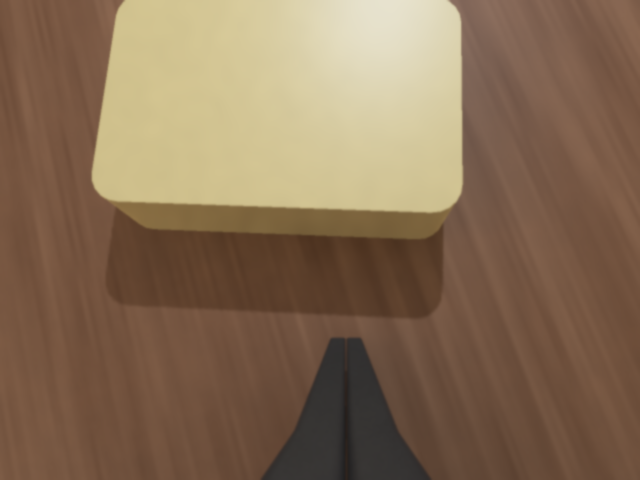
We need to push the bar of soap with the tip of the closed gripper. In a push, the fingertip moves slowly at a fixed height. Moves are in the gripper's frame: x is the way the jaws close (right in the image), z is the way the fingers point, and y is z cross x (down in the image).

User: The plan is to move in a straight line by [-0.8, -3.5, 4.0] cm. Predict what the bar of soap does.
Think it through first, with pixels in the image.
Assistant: The push goes from [346, 347] to [315, 139].
In the image, it goes mostly up.
The center of mass is at [285, 118]. Projected to the push's height, it's at [287, 129].
The push's line passes right of the center of mass.
Pushing up, right of the center of mass, turns it counterclockwise.
Answer: It slides, and turns counterclockwise by about 10° (seen from above).

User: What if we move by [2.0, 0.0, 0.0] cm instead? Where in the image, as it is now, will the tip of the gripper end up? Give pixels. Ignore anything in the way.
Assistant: [430, 347]

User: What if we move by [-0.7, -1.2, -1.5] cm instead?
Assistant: [311, 359]
